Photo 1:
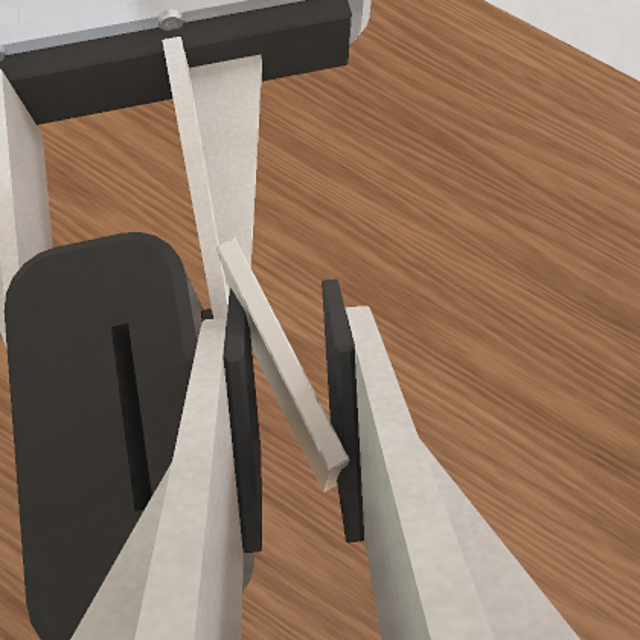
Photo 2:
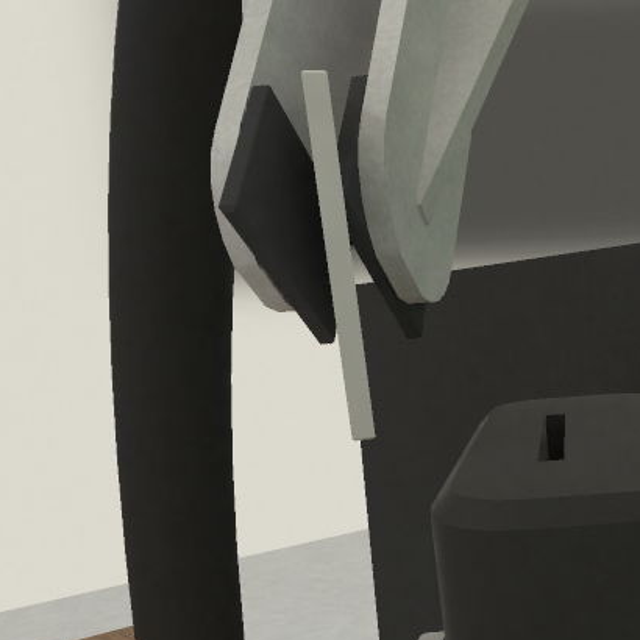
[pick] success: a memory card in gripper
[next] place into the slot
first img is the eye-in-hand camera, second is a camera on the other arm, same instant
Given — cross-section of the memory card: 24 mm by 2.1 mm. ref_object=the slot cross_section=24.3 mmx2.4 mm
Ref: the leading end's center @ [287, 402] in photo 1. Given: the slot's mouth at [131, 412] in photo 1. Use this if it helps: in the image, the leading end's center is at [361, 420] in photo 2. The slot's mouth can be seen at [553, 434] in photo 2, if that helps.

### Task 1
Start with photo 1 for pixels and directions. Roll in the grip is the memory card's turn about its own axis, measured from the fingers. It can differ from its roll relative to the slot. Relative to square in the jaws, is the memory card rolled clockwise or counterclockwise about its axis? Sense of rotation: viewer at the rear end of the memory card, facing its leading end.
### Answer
counterclockwise
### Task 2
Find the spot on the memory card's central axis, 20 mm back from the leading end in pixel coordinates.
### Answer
[282, 372]
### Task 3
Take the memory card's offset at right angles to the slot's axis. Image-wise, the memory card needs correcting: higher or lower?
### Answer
Lower
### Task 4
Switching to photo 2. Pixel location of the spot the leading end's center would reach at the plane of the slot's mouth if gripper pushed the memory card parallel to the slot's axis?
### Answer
[364, 441]
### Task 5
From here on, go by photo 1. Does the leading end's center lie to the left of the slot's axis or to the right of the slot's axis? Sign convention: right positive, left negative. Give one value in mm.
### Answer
21
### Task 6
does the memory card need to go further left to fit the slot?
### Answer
yes
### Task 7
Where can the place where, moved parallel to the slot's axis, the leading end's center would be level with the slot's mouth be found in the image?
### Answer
[287, 404]
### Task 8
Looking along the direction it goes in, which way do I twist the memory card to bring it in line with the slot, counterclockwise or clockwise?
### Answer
Twist it 15° clockwise.
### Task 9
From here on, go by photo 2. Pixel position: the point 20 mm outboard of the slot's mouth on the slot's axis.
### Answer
[537, 235]
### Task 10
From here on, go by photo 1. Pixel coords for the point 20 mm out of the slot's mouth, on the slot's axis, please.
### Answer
[94, 385]
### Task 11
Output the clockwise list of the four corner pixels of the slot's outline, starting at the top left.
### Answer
[110, 326], [128, 322], [153, 506], [134, 511]
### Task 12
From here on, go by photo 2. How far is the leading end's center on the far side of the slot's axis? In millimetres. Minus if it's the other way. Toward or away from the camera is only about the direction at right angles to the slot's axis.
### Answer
7
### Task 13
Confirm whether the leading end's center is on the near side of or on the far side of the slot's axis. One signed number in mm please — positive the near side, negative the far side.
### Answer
-7
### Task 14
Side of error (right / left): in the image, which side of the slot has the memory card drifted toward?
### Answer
Left
